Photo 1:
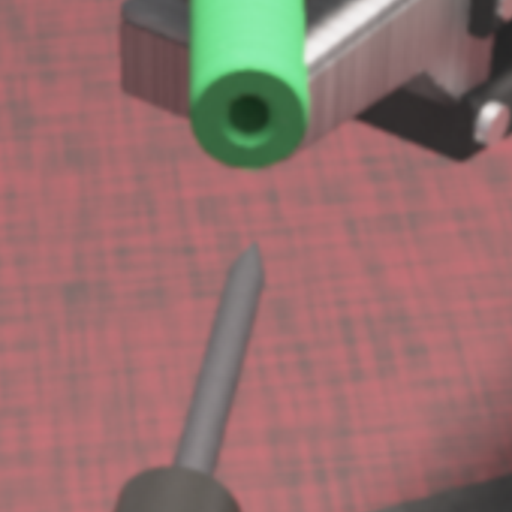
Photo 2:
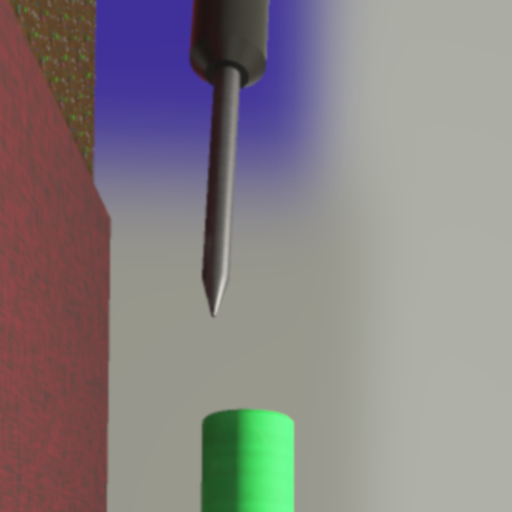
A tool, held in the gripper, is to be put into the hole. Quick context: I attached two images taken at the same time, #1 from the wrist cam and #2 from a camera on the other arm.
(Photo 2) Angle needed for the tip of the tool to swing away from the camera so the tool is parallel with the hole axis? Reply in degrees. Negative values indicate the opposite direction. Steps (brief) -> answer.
Tip at (213, 316)
30 mm back along its center line: (225, 95)
If it were straight, that would be at (216, 68)
The difference has a component of 23.3 px farther from the camera
At about 4.61 px/mm, that's 23.3 / 4.61 = 5.1 mm
Its back end leans asin(5.1 / 30) = 10° that way, so its tip points closer to the camera
Final answer: 10
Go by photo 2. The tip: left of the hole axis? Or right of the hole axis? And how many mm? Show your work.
Tip at (213, 316), hole at (247, 419)
Gap along the axis ≈ 11.9 mm
Pushed straight in, it lands at (212, 418)
Its miss has a component of 35.8 px left
Scale that way ≈ 8.93 px/mm
Offset = 35.8 / 8.93 = 4.0 mm
Final answer: Left, 4.0 mm
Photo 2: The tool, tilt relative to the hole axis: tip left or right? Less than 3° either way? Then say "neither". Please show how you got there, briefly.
Tip at (213, 316)
30 mm back along its center line: (225, 95)
If it were straight, that would be at (216, 68)
The difference has a component of 9.2 px right
At about 8.45 px/mm, that's 9.2 / 8.45 = 1.1 mm
Its back end leans asin(1.1 / 30) = 2° that way, so its tip points left
Final answer: neither
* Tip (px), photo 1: (255, 242)
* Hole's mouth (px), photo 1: (249, 119)
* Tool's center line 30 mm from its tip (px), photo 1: (191, 473)
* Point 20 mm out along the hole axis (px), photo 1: (252, 260)
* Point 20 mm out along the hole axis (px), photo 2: (249, 249)
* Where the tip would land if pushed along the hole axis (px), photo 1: (253, 161)
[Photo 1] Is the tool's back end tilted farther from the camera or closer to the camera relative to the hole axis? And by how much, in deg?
Closer, 1°
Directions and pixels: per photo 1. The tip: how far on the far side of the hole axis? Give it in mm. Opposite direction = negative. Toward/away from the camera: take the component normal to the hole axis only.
4.0
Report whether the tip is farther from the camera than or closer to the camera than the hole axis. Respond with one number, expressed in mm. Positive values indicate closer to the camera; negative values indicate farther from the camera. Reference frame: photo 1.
-4.0
